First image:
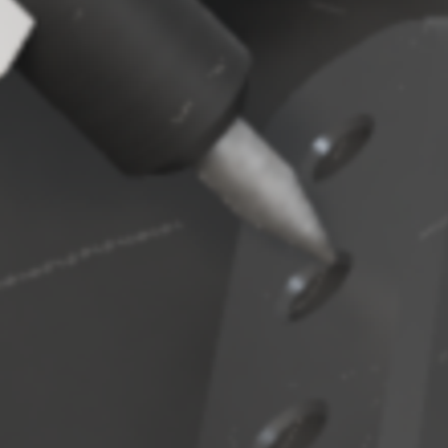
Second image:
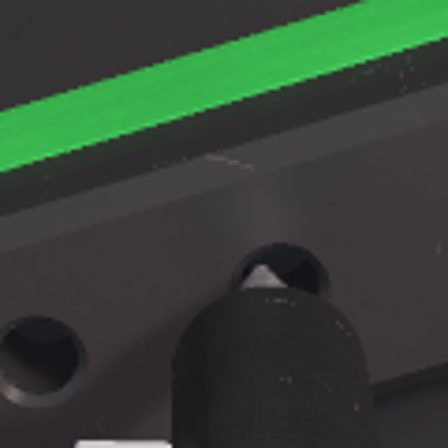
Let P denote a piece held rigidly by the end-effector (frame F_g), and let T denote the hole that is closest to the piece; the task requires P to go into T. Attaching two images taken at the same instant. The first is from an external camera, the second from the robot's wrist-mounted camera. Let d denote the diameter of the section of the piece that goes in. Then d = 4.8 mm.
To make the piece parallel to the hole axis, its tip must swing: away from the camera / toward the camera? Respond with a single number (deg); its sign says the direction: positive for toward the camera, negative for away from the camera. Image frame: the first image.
-2
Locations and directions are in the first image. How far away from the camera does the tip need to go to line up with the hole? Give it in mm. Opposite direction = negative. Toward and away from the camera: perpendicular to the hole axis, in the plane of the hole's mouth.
0.3
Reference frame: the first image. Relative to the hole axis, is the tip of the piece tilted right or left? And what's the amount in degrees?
1 degree right
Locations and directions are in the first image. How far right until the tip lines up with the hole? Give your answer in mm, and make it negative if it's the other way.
-2.2
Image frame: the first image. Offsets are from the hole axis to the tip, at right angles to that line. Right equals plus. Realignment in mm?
-2.2 mm
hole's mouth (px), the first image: [313, 286]
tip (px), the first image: [332, 260]
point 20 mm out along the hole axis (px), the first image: [135, 99]
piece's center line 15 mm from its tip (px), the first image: [193, 122]
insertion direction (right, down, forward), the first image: [0.71, 0.62, 0.33]
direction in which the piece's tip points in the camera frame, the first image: [0.73, 0.62, 0.30]
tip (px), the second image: [260, 269]
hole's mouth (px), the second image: [279, 290]
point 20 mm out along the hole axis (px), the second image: [294, 414]
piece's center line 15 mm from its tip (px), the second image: [268, 367]
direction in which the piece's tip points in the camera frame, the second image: [-0.05, -0.43, 0.90]
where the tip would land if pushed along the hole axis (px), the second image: [260, 265]
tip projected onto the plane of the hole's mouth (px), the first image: [338, 266]
